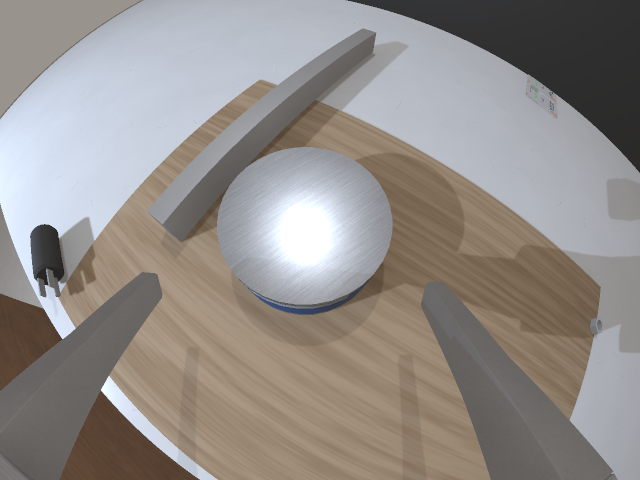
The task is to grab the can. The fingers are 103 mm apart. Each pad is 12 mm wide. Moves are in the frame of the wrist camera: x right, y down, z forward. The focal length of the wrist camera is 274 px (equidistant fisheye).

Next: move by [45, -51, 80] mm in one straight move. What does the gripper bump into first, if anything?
The can

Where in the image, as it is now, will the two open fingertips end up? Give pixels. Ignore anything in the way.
[291, 189] and [440, 196]
